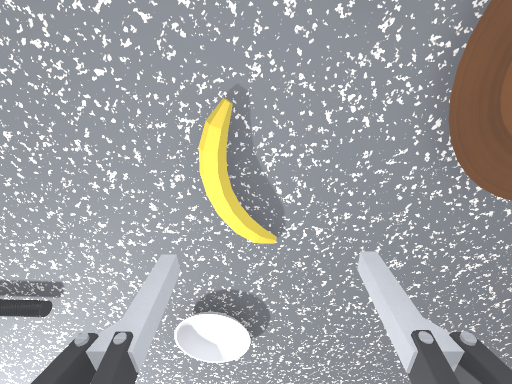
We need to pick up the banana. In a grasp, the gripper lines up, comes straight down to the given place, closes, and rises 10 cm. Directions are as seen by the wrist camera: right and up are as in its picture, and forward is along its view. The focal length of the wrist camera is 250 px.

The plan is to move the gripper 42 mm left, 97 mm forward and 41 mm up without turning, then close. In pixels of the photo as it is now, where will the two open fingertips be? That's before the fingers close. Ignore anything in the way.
[166, 192] and [272, 189]

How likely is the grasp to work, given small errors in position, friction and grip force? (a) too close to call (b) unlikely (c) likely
a
